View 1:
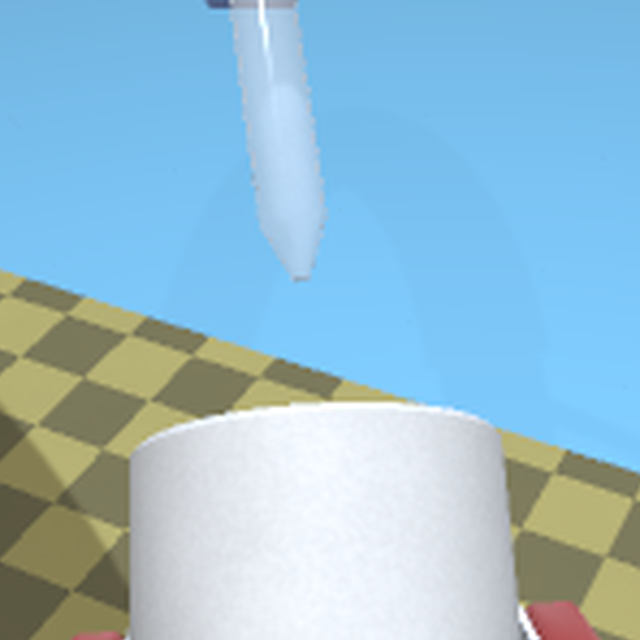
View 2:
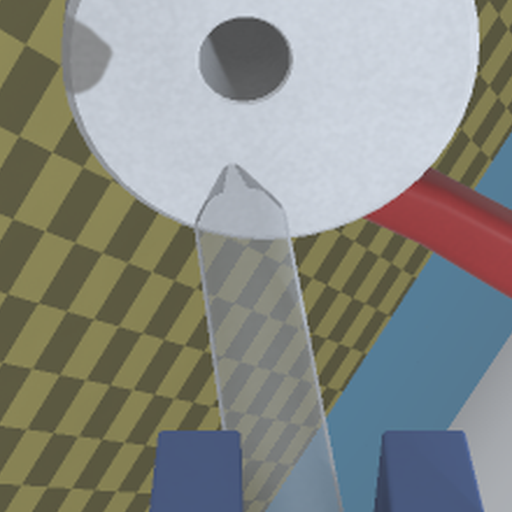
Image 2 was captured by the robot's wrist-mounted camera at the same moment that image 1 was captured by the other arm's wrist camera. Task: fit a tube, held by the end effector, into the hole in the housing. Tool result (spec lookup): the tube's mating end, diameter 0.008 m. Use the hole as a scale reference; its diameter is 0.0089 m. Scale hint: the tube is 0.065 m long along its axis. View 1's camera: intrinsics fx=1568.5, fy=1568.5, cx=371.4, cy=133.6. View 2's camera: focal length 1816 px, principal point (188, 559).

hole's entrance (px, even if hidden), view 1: (314, 450)
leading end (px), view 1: (301, 280)
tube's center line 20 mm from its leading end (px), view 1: (278, 118)
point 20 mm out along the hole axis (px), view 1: (305, 278)
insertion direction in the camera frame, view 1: [0.07, 0.92, -0.39]
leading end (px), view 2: (232, 173)
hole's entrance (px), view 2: (244, 61)
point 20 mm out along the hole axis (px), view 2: (249, 170)
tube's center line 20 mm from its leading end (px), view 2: (257, 326)
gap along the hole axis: 20.3 mm
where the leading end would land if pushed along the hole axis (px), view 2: (228, 62)
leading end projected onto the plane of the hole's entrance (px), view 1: (310, 453)
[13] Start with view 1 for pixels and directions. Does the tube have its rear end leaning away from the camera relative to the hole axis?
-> no
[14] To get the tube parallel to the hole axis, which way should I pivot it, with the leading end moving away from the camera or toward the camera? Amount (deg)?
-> 7° toward
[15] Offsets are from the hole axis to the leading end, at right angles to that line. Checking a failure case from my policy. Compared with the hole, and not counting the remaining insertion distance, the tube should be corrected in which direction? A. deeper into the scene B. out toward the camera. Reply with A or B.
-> B
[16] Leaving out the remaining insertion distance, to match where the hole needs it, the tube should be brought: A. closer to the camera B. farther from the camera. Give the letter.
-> A
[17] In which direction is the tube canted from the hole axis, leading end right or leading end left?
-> right
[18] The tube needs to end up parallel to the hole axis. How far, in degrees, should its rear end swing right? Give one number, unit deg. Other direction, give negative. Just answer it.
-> +5
